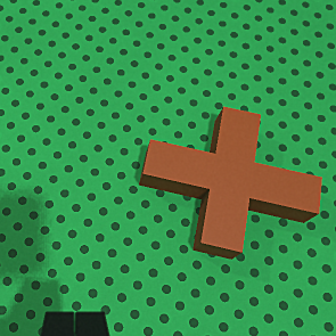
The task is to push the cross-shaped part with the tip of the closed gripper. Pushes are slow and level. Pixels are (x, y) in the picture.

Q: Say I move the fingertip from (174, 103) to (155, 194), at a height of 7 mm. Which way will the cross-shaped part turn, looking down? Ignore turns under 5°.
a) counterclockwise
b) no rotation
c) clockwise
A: a
